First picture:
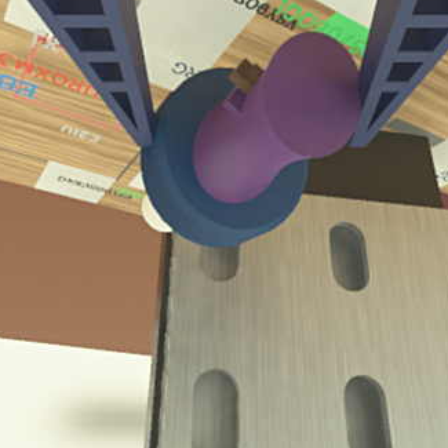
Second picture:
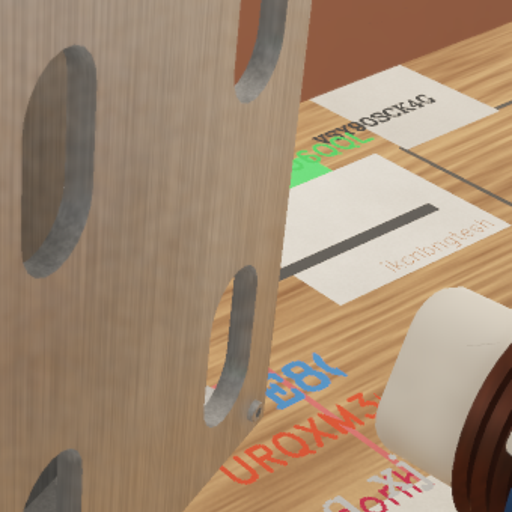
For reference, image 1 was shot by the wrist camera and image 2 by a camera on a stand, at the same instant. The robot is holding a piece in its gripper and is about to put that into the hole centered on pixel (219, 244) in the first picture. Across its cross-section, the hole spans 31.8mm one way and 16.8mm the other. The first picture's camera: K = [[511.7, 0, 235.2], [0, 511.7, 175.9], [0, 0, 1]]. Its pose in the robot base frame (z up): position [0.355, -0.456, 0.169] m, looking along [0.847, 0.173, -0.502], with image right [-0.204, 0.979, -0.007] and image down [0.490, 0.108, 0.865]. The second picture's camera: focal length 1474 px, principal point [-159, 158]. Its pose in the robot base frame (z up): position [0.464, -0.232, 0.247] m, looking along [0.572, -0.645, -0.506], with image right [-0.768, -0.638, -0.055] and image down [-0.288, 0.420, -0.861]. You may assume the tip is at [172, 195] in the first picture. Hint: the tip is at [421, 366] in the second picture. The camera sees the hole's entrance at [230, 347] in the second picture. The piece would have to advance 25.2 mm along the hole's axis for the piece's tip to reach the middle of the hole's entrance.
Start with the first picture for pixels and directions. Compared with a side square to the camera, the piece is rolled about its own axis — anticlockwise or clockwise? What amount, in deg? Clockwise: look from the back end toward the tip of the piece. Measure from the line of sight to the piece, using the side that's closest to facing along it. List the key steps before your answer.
Across its tip, its midline runs from [156, 182] to [188, 209]
Square to the camera, that would run from [159, 178] to [184, 212]
So it's rolled about 16° anticlockwise
Final answer: Anticlockwise, 16°
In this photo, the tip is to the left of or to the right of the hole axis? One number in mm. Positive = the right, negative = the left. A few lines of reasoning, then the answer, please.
Tip at [172, 195], hole at [219, 244]
Gap along the axis ≈ 25.2 mm
Pushed straight in, it lands at [166, 224]
Its miss has a component of 57.2 px to the left
Scale that way ≈ 2.44 px/mm
Offset = 57.2 / 2.44 = 23.4 mm
Final answer: -23.4
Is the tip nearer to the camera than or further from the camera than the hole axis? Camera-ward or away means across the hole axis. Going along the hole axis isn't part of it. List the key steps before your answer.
The first picture: tip at [172, 195], hole at [219, 244]
The second picture: tip at [421, 366], hole at [230, 347]
Let g be the gap along the axis, d the offset away from the first picture's camera, and s the offset to the right in the first picture
s ≈ -23.4 mm
In the first picture it looks 8.5 mm out along the axis: 0.41 g + 0.9 d + 0.12 s = 8.5
In the second picture it looks 30.8 mm out along the axis: 0.95 g + 0.14 d - 0.29 s = 30.8
Solving: g = 25.1 mm, d = 1.1 mm
Final answer: Further
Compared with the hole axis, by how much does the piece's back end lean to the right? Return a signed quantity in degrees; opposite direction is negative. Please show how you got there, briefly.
Tip at [172, 195]
50 mm back along its center line: [244, 143]
If it were straight, that would be at [189, 115]
The difference has a component of 60.5 px to the right
At about 3.48 px/mm, that's 60.5 / 3.48 = 17.4 mm
Its back end leans asin(17.4 / 50) = 20° that way, so its tip points to the left
Final answer: 20
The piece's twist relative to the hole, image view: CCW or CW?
CW
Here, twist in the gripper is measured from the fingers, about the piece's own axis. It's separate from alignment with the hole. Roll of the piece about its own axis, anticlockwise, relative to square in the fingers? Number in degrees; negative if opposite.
-31
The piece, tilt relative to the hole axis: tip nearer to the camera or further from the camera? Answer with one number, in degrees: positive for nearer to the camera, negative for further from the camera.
-1
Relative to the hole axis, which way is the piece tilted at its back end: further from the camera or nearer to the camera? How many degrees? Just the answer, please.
Nearer, 1°
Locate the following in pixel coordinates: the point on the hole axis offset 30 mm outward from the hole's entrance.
[234, 212]
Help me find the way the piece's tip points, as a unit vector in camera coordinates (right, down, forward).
[-0.52, 0.34, 0.79]
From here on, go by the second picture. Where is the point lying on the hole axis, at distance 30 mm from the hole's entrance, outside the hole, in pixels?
[403, 415]
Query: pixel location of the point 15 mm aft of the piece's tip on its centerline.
[496, 406]
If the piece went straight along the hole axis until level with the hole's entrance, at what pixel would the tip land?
[285, 315]
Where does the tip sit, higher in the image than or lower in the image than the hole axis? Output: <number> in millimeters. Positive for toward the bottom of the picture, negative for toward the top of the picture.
-8.7
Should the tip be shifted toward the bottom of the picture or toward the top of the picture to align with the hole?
Down
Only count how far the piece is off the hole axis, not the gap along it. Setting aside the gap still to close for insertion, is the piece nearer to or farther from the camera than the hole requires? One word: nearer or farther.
farther
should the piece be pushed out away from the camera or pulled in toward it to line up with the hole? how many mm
pulled in toward the camera, 21.8 mm
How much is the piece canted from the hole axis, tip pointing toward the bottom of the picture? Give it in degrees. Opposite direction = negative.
-7
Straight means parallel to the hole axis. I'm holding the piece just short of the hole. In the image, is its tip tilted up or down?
Up
